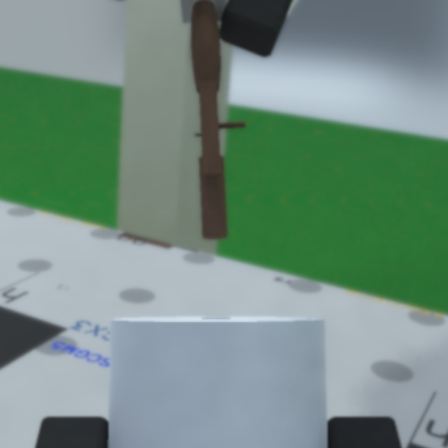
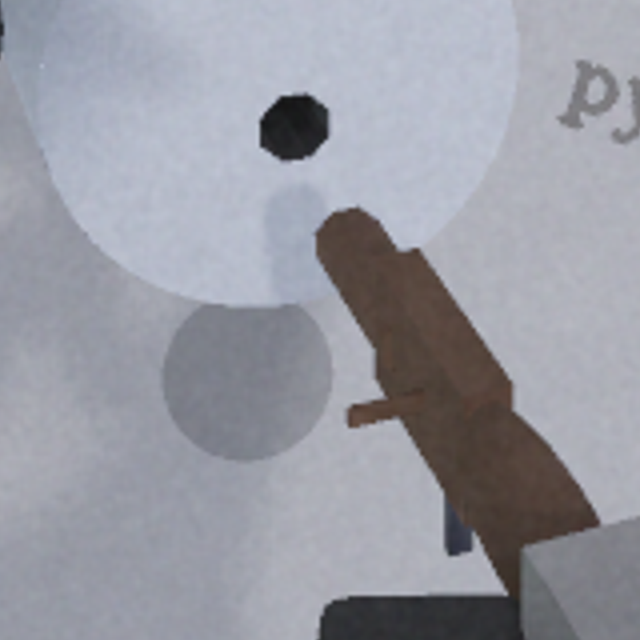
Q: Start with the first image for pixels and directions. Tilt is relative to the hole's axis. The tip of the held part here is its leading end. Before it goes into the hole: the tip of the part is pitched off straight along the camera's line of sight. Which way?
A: Toward the lens
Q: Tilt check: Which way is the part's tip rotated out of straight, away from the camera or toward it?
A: The tip is rotated 4° toward the camera.
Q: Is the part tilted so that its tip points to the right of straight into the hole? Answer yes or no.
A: yes
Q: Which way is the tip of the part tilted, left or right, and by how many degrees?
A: Right, 3 degrees
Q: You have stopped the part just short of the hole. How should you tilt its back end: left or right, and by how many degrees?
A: Right, 3°
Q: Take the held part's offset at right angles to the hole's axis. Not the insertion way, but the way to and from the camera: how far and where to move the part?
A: 1.8 mm closer to the camera
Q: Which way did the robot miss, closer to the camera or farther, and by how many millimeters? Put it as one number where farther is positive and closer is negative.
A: +1.8 mm
